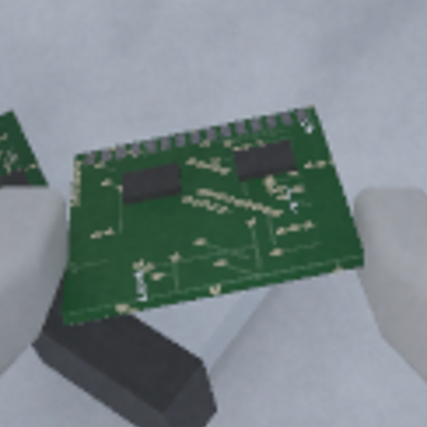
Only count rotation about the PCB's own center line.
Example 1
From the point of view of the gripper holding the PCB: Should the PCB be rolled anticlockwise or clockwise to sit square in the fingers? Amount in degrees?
Clockwise, 11°

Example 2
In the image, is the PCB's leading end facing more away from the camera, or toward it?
Away
